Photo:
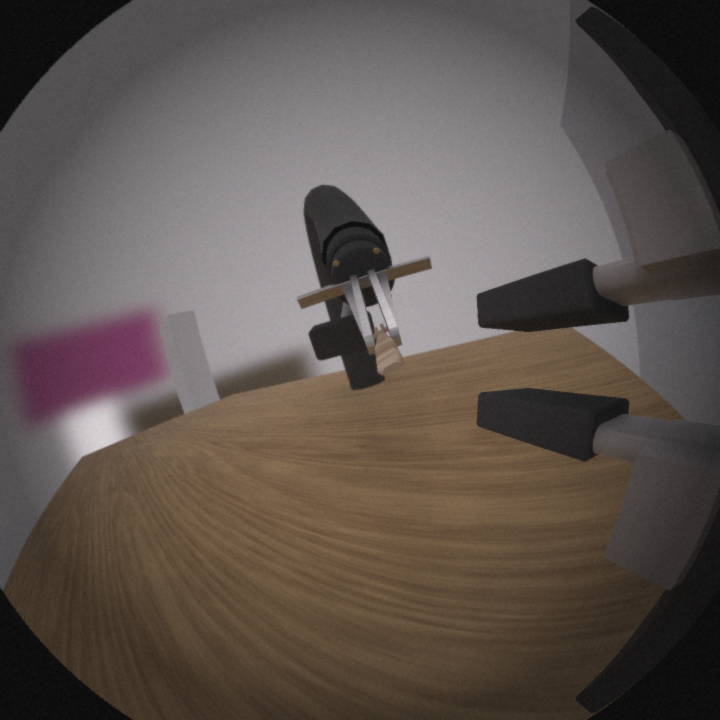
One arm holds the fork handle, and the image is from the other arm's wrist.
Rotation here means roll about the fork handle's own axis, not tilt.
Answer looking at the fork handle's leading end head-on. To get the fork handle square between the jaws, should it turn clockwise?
Yes
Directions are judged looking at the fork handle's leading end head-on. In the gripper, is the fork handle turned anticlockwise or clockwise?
Anticlockwise
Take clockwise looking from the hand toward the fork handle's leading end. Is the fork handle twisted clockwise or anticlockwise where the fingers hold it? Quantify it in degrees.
Clockwise, 15 degrees
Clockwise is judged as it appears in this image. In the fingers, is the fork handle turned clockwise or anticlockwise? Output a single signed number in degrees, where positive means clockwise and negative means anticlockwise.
-15
